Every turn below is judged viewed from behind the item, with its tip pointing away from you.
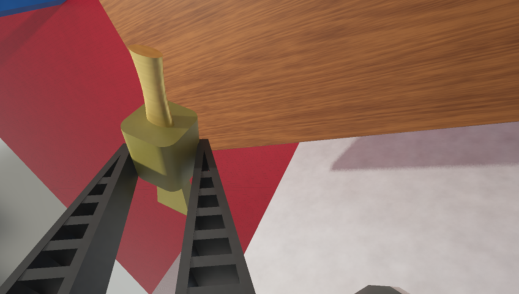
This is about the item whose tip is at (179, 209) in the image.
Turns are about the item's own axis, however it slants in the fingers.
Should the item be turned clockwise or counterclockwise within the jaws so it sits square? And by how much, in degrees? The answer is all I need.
28° counterclockwise

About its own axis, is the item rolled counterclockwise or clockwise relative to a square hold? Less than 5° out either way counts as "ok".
clockwise
